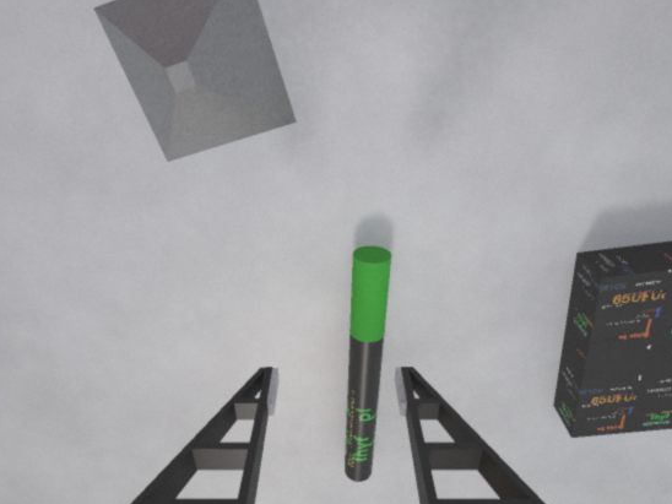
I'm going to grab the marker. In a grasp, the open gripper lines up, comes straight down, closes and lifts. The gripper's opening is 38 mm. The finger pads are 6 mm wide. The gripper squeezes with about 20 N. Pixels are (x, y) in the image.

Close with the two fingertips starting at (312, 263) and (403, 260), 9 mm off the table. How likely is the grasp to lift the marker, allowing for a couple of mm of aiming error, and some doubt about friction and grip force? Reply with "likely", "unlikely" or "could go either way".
could go either way
